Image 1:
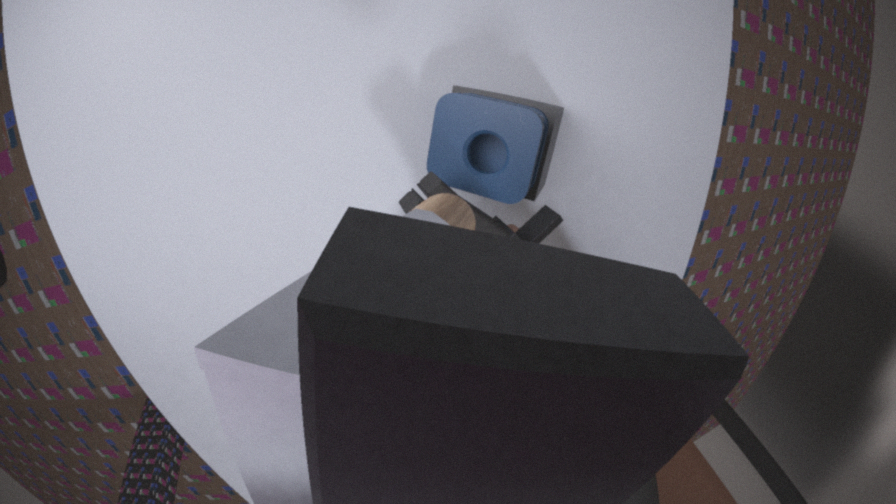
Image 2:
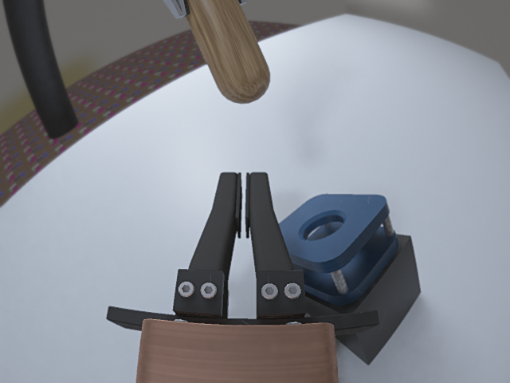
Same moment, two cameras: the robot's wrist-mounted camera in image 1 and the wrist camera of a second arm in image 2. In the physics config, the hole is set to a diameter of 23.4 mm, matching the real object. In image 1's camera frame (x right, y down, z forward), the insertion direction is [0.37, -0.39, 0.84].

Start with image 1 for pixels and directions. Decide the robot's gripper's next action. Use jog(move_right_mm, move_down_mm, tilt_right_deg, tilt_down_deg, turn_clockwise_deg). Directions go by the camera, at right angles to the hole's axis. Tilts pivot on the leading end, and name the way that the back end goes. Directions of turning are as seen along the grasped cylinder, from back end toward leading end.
jog(-7.9, -13.0, -5, 1, 0)
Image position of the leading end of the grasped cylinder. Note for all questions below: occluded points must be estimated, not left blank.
(452, 215)
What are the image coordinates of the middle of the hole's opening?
(485, 154)
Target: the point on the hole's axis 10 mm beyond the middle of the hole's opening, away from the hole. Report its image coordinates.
(480, 157)
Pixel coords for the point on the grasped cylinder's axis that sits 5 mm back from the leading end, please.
(449, 219)
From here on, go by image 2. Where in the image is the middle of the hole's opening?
(321, 224)
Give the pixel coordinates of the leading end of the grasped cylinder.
(253, 101)
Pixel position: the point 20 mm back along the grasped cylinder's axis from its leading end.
(234, 57)
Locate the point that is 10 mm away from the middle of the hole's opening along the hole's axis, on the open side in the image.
(314, 208)
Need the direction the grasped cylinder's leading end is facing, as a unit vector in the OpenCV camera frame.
[0.39, 0.87, 0.32]
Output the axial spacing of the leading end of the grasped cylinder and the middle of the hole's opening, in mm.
70.2
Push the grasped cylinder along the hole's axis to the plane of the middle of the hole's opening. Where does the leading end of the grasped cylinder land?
(321, 240)
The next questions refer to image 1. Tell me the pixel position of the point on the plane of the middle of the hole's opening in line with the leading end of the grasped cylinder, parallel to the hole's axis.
(498, 178)
